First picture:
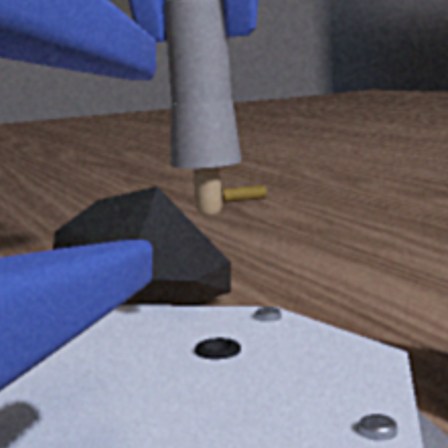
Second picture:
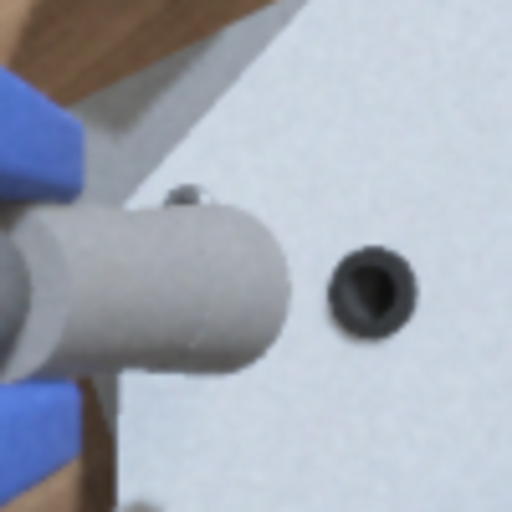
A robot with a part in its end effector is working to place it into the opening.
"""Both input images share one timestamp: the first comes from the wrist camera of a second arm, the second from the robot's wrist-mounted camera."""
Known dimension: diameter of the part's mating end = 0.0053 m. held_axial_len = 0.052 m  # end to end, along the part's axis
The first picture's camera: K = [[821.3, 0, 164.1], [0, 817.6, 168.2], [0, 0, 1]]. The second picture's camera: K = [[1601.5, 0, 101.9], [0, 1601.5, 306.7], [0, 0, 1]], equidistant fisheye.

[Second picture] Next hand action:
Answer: It's lined up and straight, so slide it straight in.
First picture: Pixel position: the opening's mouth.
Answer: (217, 344)
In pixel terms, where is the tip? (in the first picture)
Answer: (209, 211)
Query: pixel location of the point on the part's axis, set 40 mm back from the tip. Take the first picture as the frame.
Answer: (194, 8)
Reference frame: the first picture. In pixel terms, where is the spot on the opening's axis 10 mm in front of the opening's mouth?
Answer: (214, 297)
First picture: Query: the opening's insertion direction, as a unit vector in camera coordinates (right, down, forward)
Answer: [0.07, 0.99, 0.14]
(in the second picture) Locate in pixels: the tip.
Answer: (261, 289)
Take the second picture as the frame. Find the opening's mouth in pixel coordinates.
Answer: (369, 292)
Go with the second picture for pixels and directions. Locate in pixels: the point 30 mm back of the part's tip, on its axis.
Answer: (83, 290)
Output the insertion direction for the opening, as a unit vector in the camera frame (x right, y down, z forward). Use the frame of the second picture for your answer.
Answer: [0.49, 0.00, 0.87]
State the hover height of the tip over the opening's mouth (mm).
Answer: 27.6 mm
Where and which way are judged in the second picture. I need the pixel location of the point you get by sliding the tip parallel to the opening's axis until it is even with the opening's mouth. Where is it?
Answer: (369, 292)
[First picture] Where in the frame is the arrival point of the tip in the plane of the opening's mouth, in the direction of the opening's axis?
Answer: (217, 344)
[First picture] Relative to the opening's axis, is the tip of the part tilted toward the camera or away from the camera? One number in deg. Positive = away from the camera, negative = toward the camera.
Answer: -0.6
